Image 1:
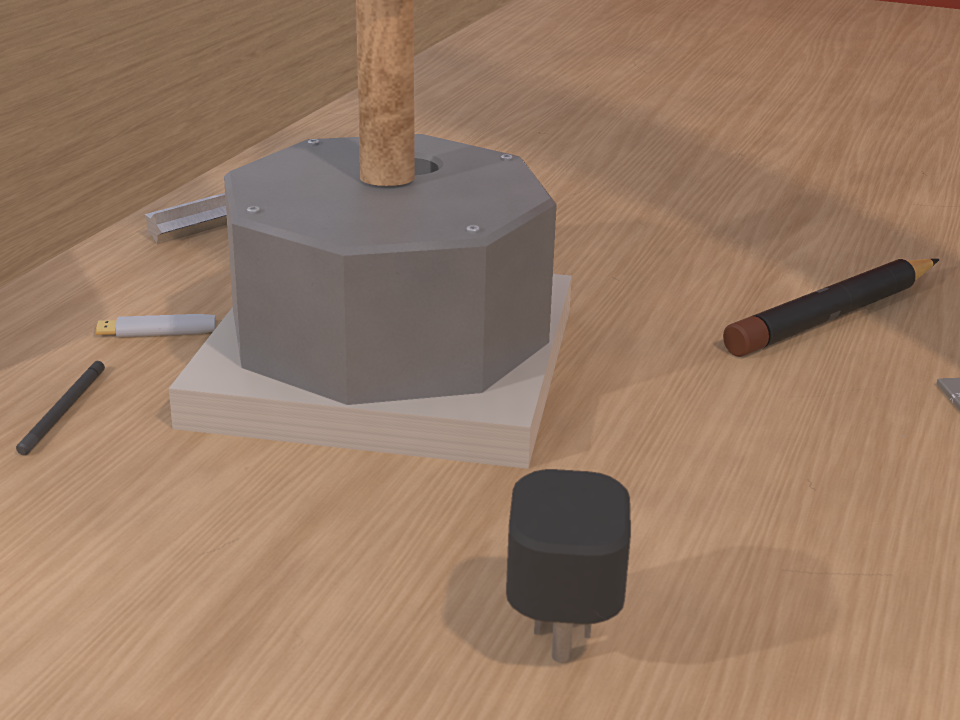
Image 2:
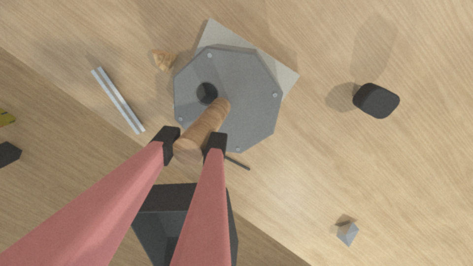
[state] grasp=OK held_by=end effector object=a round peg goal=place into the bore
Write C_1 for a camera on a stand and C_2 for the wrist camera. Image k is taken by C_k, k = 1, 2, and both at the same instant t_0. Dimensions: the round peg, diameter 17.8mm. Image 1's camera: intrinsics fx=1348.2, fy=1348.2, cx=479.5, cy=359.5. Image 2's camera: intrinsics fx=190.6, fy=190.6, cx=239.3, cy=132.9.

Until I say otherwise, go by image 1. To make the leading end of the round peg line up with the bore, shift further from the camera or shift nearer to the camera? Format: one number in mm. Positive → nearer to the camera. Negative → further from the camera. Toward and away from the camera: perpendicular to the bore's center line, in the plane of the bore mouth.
-16
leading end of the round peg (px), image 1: [387, 178]
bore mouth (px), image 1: [408, 163]
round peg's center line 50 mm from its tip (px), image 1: [385, 21]
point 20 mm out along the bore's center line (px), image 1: [408, 105]
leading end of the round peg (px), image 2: [221, 106]
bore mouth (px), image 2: [206, 94]
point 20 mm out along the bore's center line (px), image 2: [200, 100]
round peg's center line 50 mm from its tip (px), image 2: [205, 128]
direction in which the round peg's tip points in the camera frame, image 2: [0.15, -0.44, 0.89]
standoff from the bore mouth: 1 mm
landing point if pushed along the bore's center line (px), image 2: [221, 106]
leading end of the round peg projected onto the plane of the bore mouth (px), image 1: [387, 180]

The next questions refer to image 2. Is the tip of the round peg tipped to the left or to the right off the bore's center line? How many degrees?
right, 4 deg

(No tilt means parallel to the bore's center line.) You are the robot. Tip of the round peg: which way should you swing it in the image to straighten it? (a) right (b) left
b
